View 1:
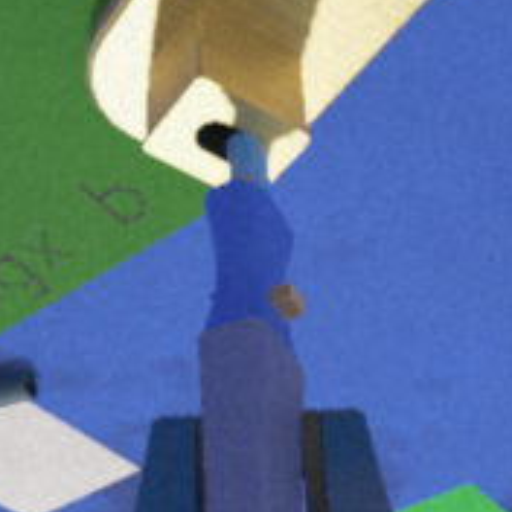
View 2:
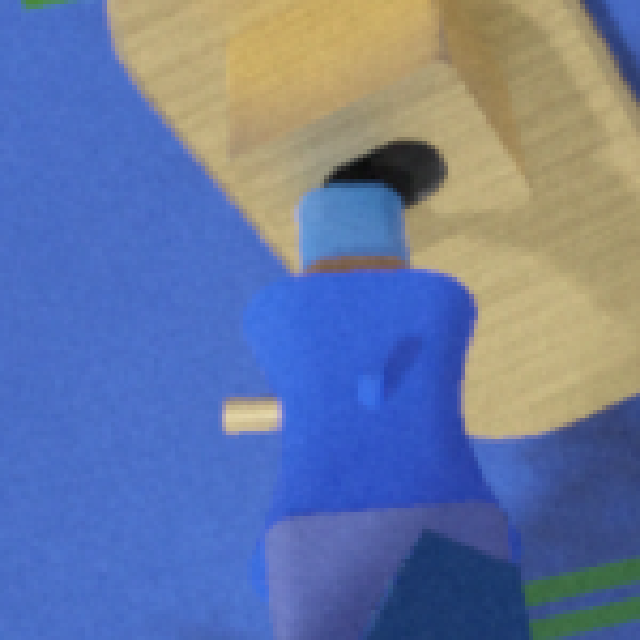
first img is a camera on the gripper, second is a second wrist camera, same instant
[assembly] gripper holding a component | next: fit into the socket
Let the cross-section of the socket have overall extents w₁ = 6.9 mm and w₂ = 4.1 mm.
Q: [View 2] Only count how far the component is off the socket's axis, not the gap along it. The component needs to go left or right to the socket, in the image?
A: Right
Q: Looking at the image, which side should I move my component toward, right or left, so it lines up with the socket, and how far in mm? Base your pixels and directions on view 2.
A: Right, 2.2 mm
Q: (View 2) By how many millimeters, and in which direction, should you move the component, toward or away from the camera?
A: 1.5 mm toward the camera
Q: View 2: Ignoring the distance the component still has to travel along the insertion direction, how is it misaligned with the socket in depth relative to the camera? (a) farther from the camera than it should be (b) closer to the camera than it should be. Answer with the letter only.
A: a
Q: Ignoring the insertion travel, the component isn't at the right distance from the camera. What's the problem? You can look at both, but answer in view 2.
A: It's too far from the camera.
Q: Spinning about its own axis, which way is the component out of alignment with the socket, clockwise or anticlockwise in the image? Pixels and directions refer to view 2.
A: It's out clockwise.
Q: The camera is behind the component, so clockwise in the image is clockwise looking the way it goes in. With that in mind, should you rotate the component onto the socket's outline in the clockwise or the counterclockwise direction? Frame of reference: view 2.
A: Rotate it in the counterclockwise direction.
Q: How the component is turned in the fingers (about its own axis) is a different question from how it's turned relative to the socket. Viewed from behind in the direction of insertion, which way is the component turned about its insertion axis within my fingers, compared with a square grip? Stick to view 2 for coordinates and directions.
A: Anticlockwise
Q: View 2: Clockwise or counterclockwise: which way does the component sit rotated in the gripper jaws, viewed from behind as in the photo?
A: Counterclockwise
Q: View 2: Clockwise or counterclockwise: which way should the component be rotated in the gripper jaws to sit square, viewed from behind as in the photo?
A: Clockwise
